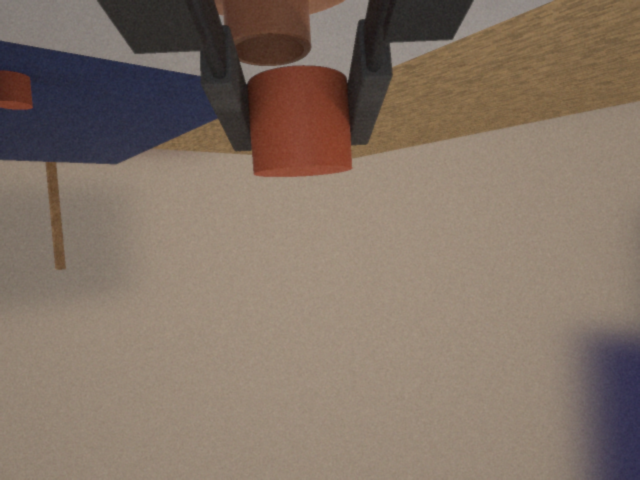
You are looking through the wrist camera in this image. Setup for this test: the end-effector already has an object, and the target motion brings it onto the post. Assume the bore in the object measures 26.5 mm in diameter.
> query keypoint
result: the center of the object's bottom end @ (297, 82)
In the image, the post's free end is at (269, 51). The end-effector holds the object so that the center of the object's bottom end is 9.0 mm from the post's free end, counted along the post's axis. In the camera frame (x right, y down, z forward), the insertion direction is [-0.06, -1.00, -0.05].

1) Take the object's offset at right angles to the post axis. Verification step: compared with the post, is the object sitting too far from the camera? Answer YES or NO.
YES
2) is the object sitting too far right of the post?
yes
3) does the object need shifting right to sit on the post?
no
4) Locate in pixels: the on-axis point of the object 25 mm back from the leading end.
(302, 166)
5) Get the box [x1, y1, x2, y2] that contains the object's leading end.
[247, 64, 347, 96]
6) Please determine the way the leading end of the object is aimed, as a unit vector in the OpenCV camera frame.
[-0.06, -1.00, -0.06]
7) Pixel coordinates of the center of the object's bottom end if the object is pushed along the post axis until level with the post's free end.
(295, 52)
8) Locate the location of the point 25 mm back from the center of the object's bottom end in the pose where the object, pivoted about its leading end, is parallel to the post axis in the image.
(302, 165)
